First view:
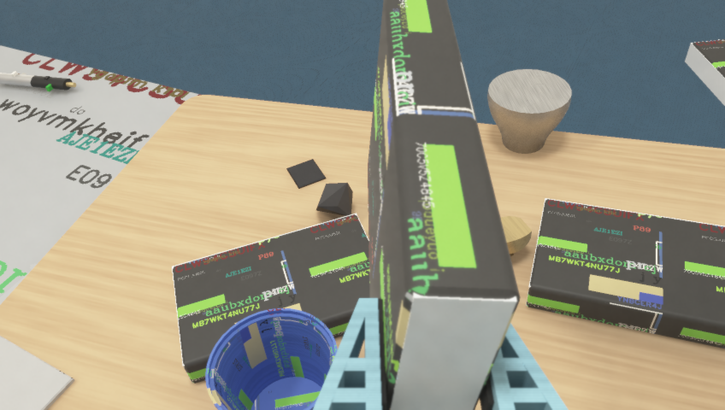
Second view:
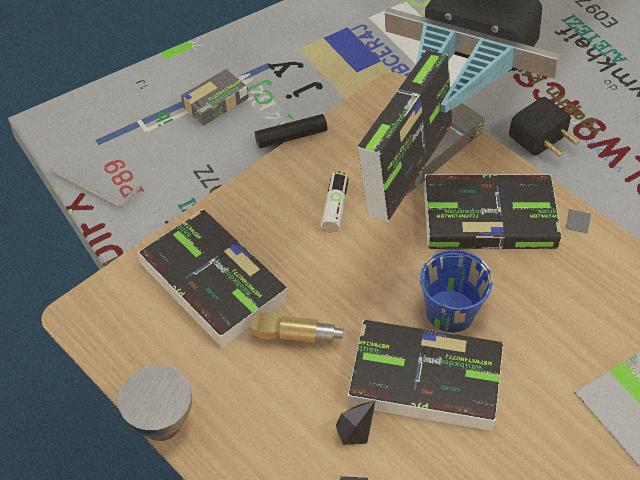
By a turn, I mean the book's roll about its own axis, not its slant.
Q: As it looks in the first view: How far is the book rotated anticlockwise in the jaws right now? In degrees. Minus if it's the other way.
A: -4
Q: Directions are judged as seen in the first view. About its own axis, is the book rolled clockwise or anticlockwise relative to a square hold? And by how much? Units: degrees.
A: clockwise, 4 deg
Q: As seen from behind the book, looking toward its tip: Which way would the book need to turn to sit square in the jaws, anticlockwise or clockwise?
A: anticlockwise
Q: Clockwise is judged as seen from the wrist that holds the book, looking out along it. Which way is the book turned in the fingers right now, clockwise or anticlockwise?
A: clockwise
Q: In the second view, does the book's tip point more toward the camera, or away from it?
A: toward
